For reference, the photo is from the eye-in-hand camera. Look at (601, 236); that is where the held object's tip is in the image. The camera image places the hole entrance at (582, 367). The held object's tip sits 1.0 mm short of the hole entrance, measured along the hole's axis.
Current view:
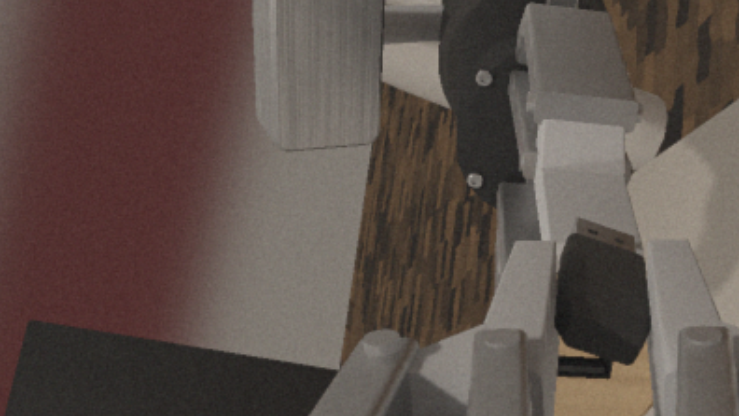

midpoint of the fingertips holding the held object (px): (602, 294)
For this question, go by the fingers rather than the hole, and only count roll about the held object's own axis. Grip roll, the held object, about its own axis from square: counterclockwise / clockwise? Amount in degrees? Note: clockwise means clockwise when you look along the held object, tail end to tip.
20.5° clockwise
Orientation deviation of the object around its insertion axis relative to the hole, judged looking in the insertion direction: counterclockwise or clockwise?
clockwise
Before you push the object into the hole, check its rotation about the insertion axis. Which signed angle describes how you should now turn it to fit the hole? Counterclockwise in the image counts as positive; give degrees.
+12.2°
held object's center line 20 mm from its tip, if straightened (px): (618, 276)
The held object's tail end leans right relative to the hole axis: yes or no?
no
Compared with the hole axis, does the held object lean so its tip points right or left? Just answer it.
right
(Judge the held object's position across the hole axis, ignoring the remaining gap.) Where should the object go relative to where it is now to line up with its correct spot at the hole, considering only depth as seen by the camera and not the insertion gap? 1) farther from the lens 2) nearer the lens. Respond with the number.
1
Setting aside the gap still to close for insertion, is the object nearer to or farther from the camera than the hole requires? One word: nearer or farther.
nearer
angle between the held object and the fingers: 0.0°
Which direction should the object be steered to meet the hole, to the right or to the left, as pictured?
It should be steered to the left.
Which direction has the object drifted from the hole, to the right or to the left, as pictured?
It has drifted to the right.
